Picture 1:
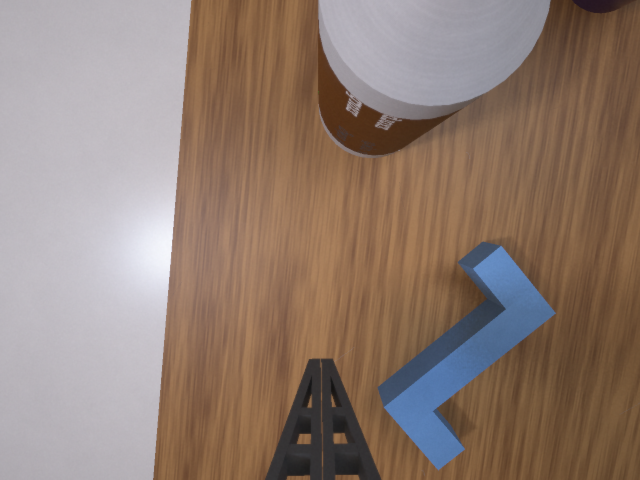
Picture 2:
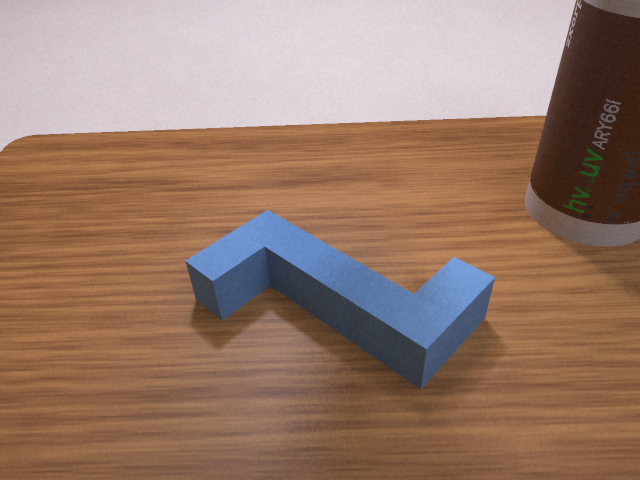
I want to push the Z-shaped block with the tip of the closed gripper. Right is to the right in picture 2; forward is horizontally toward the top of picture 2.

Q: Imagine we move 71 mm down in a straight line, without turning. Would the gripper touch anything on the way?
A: No.
